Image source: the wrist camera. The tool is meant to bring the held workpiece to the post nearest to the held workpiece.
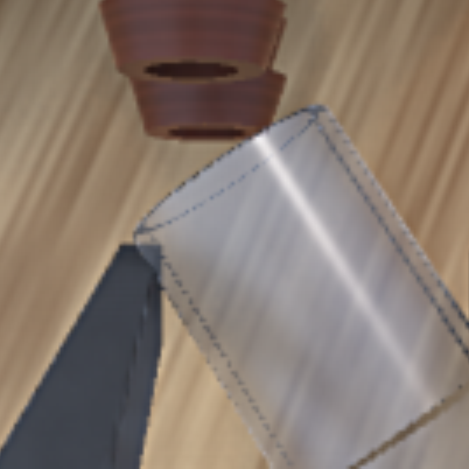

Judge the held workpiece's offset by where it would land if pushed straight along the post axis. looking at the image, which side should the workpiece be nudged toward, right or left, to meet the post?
left
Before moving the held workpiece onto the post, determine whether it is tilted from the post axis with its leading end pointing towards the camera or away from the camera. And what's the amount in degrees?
away, 2°
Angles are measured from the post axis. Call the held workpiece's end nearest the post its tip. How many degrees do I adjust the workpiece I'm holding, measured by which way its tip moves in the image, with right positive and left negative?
33°
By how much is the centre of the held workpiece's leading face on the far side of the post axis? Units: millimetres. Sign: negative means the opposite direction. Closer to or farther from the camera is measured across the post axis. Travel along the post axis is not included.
-2.0
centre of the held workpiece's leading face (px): (229, 169)
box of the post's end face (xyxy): [117, 57, 264, 83]
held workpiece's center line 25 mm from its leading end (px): (391, 426)
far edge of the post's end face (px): (191, 83)
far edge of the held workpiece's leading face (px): (230, 187)
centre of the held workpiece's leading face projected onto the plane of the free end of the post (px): (230, 66)
